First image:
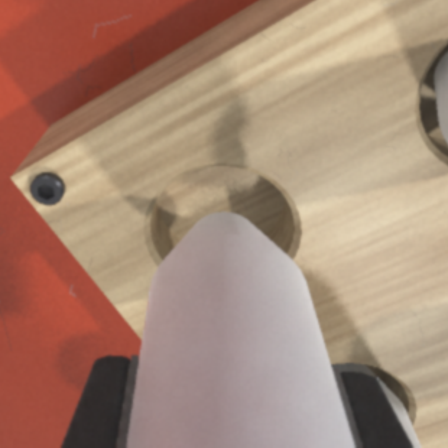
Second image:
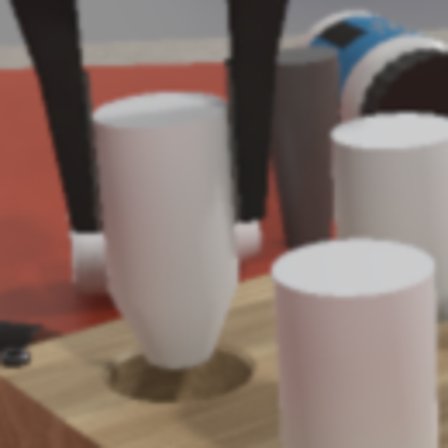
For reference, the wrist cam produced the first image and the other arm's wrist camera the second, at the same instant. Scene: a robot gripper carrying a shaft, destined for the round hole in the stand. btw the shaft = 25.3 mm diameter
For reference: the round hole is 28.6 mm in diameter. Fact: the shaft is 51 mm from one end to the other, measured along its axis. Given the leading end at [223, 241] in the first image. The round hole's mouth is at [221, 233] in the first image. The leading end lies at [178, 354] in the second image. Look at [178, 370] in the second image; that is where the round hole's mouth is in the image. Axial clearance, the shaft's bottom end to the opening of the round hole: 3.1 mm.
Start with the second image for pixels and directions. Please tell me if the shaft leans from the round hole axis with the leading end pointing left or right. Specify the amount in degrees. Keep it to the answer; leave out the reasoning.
0°
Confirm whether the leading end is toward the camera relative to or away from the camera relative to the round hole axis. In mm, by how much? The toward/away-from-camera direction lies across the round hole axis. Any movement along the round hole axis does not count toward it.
0 mm
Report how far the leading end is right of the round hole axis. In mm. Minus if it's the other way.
0
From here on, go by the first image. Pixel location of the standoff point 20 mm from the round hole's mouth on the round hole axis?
[226, 311]
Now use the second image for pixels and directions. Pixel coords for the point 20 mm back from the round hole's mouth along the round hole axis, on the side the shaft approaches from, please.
[171, 277]
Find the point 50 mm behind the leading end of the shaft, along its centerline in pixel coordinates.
[159, 112]
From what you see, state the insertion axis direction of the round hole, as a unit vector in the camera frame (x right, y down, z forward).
[0.12, 0.93, 0.34]
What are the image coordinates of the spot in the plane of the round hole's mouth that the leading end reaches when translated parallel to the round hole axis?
[180, 369]
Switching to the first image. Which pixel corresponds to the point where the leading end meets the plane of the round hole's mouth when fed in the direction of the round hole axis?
[223, 231]
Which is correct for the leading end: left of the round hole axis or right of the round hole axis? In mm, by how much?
0 mm
